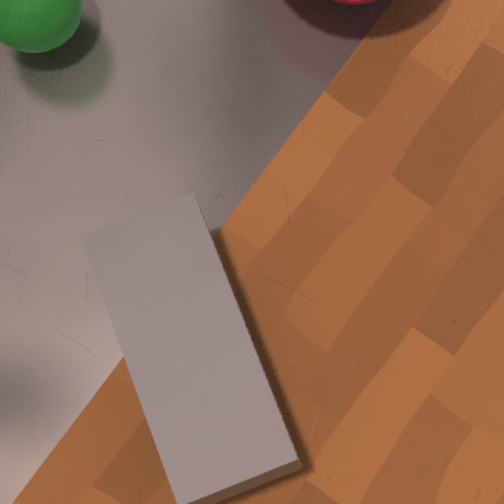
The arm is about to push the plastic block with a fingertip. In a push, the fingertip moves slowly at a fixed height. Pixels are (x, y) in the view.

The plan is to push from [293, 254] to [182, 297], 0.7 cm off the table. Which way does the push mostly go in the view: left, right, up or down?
left

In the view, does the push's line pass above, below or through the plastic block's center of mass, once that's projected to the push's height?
Above it

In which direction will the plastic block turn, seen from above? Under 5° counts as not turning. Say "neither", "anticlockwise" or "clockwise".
anticlockwise
